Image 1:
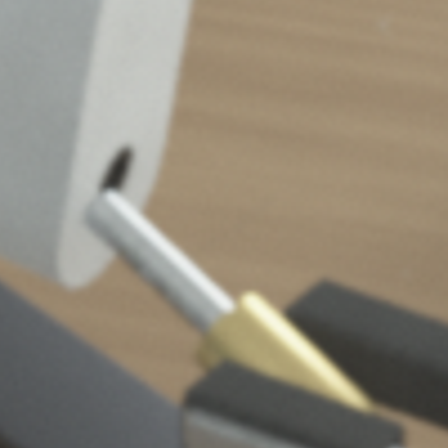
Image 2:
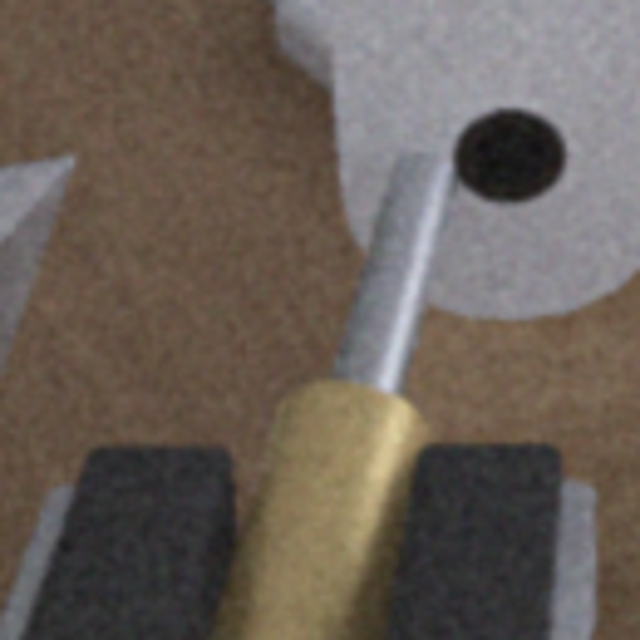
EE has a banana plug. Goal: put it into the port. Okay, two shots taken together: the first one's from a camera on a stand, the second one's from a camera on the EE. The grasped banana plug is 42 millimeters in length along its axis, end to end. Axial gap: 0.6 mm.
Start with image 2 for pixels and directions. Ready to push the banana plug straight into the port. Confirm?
Not yet. Swing the banana plug's tail end 11° right and 14° toward the camera, pivoting on its leading end. Move the banana plug 5 mm right. Then guide it straight in.
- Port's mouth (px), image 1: [115, 176]
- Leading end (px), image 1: [94, 204]
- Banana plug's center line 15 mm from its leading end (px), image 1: [204, 308]
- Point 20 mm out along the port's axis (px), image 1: [299, 259]
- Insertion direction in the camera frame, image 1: [-0.82, -0.42, 0.39]
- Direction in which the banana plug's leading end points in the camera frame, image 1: [-0.64, -0.68, 0.35]
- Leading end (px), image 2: [426, 169]
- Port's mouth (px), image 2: [510, 156]
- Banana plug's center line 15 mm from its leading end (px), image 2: [367, 384]
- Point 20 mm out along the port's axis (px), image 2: [515, 385]
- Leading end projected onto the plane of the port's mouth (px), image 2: [426, 163]
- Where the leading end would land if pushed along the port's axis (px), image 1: [89, 202]
